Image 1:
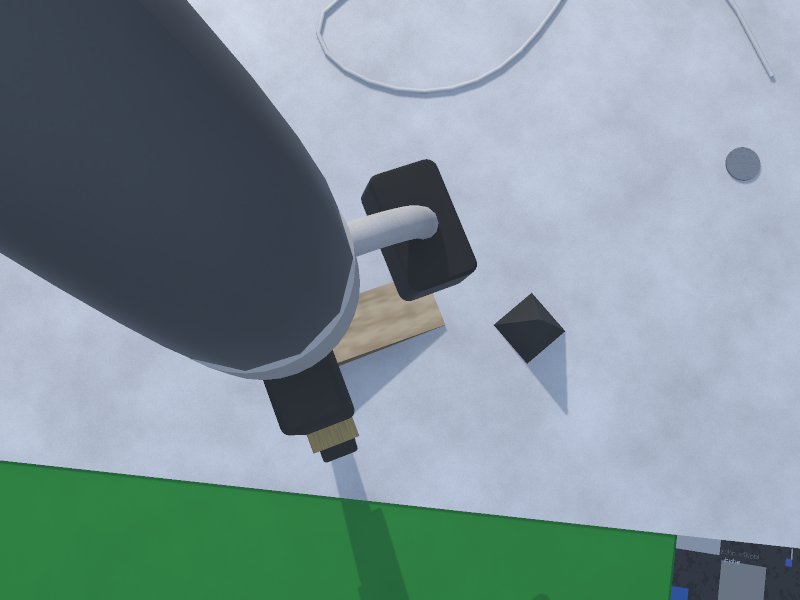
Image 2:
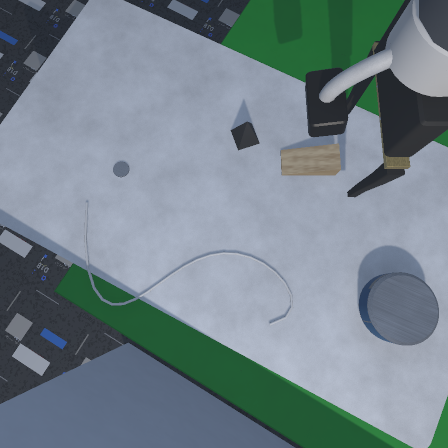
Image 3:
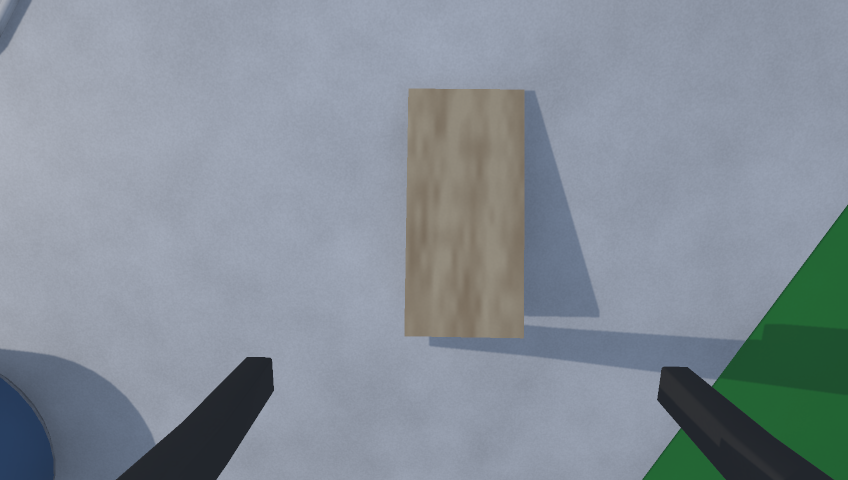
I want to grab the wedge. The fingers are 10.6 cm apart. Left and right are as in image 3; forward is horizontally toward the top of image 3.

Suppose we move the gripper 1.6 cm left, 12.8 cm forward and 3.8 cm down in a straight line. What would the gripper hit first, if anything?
The plastic pyramid
